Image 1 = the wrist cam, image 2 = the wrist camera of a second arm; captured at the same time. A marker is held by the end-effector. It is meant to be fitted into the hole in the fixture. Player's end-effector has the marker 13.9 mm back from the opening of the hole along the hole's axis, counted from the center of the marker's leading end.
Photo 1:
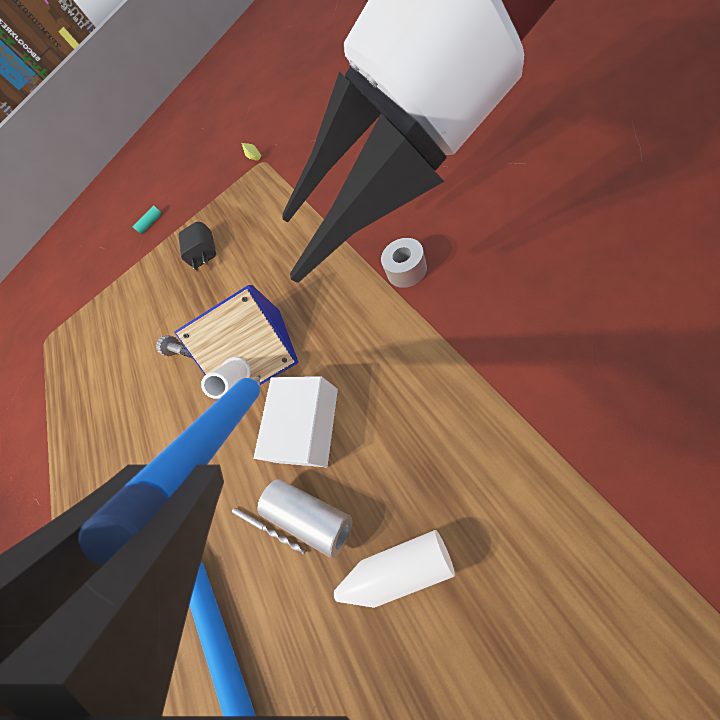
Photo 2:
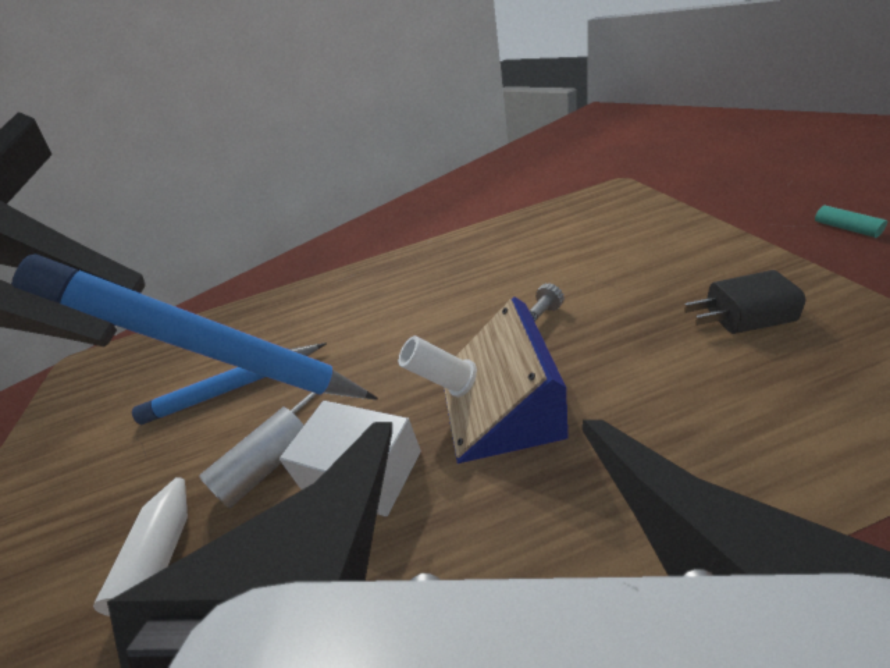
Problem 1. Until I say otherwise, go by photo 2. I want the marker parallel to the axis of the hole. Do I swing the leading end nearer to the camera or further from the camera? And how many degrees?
nearer, 1.2°
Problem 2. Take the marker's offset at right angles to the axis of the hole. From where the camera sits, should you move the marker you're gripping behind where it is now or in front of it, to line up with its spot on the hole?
Behind
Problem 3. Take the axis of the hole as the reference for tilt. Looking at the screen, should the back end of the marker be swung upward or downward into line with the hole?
upward
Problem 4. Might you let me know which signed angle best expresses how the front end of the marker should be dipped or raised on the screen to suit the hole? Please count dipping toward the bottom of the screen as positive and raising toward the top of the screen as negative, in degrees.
+2.7°
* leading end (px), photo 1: (259, 376)
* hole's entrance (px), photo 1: (214, 385)
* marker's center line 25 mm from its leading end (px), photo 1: (248, 389)
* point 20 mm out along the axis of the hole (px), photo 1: (200, 396)
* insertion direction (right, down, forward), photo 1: [0.00, -0.23, 0.97]
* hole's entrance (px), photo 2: (407, 351)
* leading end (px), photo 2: (377, 398)
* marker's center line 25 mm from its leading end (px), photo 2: (327, 381)
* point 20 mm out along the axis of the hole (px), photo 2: (375, 335)
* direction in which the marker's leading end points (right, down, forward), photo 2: [0.79, 0.38, 0.48]
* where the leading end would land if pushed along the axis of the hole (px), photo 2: (402, 409)
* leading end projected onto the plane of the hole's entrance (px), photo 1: (265, 370)
